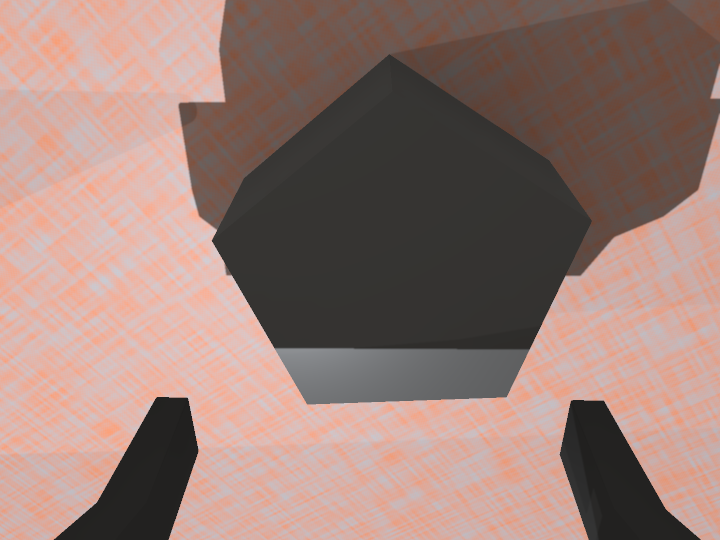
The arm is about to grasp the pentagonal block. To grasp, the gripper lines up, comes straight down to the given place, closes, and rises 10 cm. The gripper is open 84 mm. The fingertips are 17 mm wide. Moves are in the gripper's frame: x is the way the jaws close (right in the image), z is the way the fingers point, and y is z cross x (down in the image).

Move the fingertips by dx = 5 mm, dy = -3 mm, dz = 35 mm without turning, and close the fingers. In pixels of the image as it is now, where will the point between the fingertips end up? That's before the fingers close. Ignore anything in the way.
(395, 328)

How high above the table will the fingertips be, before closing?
13 mm

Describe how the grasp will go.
It's held firmly, and lifts cleanly.

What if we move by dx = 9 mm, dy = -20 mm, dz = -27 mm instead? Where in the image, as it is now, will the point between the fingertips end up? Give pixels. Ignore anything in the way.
(428, 452)

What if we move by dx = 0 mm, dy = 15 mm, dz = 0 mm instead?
(376, 472)
